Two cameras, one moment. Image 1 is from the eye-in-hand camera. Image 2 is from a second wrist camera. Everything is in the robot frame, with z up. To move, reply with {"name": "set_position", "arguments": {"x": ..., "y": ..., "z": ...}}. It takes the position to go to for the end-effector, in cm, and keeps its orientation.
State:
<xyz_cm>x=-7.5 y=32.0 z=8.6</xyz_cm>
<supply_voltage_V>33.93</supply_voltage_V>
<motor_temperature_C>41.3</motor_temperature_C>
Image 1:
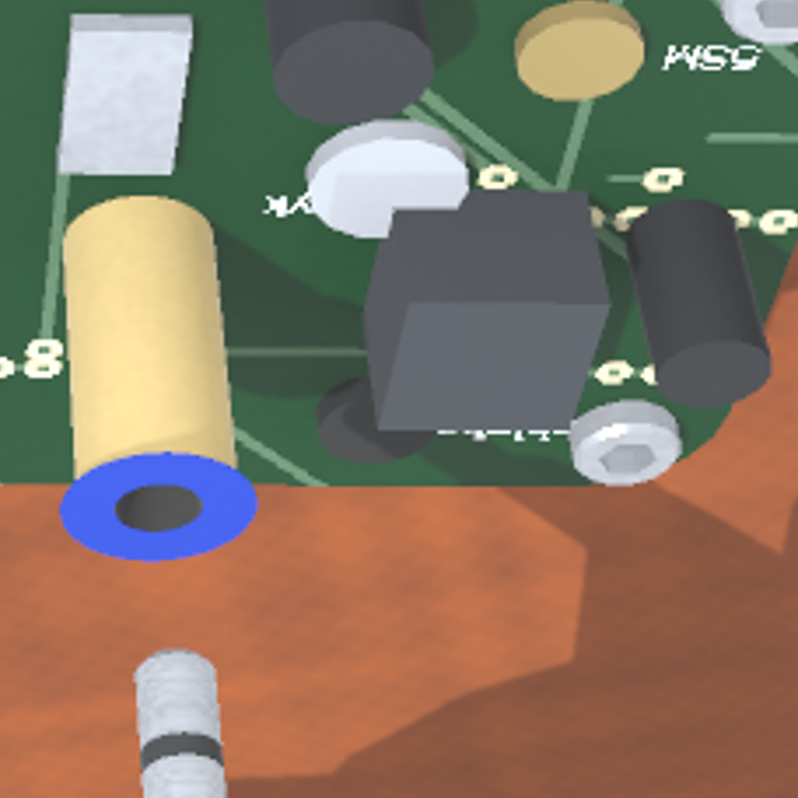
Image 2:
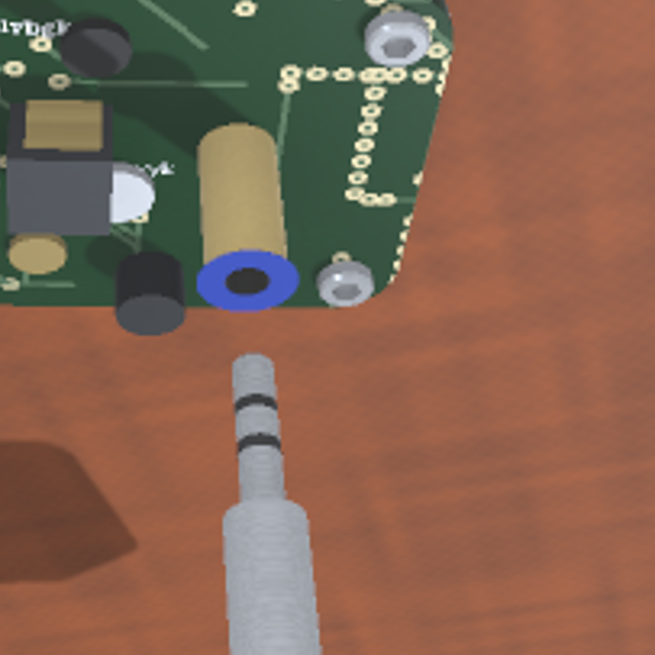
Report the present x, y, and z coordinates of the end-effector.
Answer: x=-7.5 y=32.0 z=8.6
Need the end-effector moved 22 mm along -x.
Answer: {"name": "set_position", "arguments": {"x": -9.7, "y": 32.0, "z": 8.6}}
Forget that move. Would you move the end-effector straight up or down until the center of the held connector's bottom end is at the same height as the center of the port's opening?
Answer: {"name": "set_position", "arguments": {"x": -7.5, "y": 32.0, "z": 7.8}}
